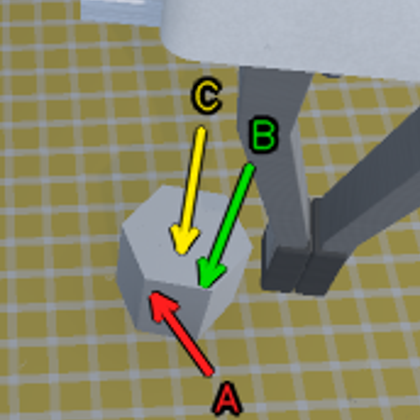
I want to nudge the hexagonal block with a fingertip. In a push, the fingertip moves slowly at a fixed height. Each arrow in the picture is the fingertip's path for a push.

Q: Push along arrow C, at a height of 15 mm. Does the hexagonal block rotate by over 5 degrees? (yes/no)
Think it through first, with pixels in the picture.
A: The push goes from [201, 130] to [181, 249].
In the picture, it goes mostly down.
The center of mass is at [179, 264]. Projected to the push's height, it's at [178, 271].
The push's line passes through the center of mass.
Pushing down, through the center of mass, slides it with almost no turn.
Answer: no
